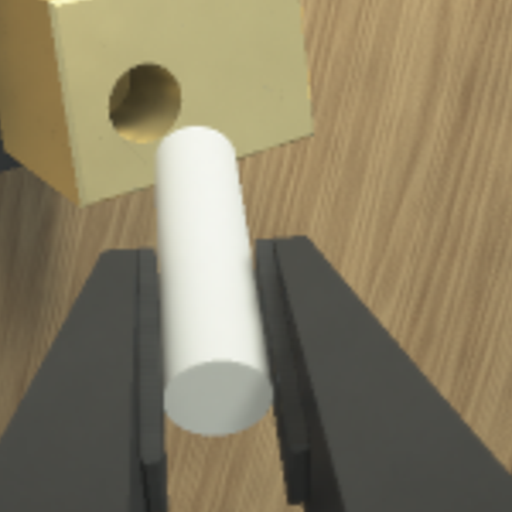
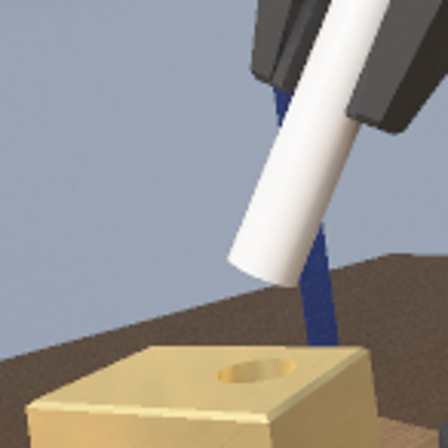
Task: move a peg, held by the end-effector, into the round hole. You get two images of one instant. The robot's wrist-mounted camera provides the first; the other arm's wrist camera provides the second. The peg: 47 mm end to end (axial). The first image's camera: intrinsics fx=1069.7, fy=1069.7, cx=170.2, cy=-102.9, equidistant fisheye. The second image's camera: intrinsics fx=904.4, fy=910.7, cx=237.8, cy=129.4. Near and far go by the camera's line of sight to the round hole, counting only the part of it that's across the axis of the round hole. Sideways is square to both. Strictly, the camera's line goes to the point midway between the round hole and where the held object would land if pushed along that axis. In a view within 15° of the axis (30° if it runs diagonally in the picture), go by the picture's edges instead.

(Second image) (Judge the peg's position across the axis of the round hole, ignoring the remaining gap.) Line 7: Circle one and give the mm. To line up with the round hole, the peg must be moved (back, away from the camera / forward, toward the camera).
Forward, toward the camera, 4.8 mm

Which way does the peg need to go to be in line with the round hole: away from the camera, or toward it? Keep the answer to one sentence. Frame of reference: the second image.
It needs to go toward the camera.

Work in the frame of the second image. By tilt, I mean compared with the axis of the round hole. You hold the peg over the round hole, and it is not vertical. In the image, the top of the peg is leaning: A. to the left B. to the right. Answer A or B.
B

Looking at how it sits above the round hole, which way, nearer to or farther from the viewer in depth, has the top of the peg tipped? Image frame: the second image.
Toward the viewer

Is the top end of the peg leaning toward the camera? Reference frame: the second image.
Yes
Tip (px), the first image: [195, 161]
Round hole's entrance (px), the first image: [145, 103]
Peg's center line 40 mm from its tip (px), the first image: [214, 357]
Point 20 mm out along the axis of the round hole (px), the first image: [212, 133]
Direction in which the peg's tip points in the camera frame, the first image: [-0.03, -0.31, 0.95]
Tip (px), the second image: [261, 271]
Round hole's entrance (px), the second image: [256, 370]
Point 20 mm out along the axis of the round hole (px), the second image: [237, 236]
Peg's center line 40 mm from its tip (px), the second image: [360, 28]
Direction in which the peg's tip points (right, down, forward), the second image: [-0.37, 0.93, 0.06]
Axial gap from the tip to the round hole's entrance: 13.6 mm
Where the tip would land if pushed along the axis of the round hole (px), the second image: [273, 359]
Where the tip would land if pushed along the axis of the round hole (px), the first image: [151, 138]
